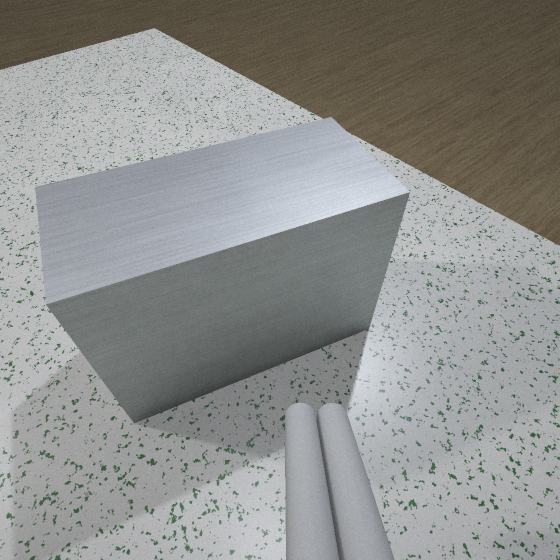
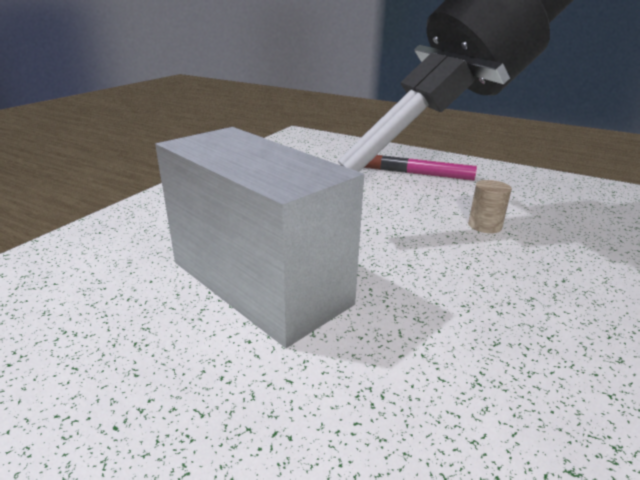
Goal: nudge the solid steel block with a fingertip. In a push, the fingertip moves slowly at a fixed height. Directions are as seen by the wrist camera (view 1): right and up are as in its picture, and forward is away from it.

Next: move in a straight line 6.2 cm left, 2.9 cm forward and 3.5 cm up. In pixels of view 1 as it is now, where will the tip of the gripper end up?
[141, 299]

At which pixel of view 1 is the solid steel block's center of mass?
[232, 270]

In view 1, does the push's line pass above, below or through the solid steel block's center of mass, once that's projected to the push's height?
Below it

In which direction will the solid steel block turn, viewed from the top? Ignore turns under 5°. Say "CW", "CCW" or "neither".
CW

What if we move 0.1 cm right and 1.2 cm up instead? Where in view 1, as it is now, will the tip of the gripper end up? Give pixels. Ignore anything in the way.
[318, 382]

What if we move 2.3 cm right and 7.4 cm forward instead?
[351, 367]

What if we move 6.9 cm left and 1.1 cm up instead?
[83, 383]

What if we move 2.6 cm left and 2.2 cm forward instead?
[235, 399]
